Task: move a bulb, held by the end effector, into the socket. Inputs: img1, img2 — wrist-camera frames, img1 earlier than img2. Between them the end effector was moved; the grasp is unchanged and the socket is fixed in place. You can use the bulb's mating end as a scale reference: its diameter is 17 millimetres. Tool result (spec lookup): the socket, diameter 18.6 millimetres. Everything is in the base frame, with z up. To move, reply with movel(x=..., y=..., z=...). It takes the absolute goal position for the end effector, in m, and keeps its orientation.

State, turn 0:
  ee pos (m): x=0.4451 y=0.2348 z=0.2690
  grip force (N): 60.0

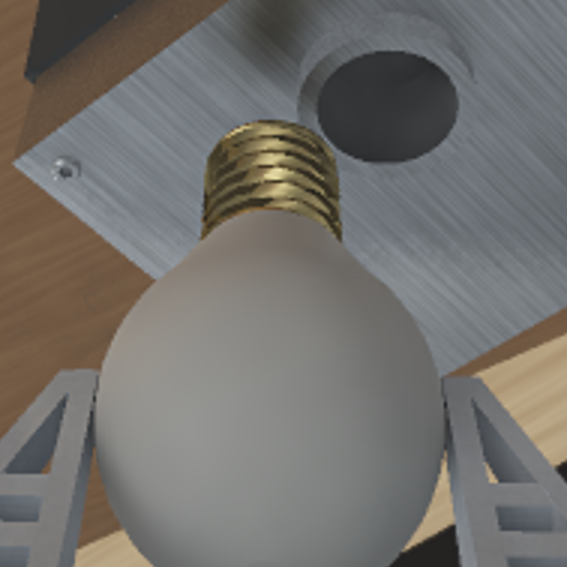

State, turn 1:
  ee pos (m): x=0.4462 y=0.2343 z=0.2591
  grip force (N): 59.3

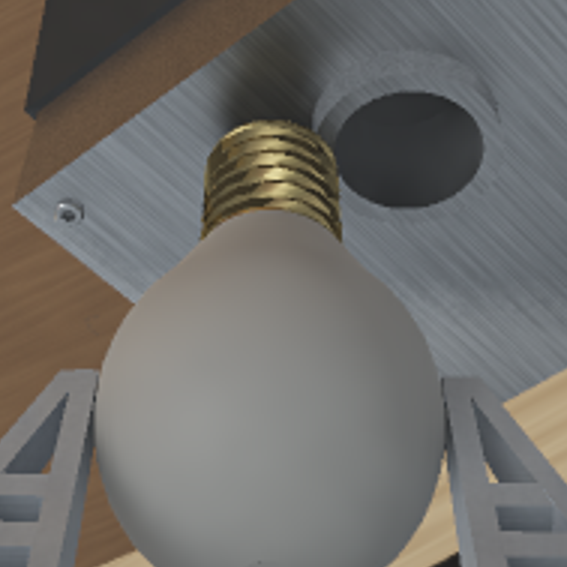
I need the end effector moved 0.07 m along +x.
movel(x=0.5162, y=0.2343, z=0.2591)
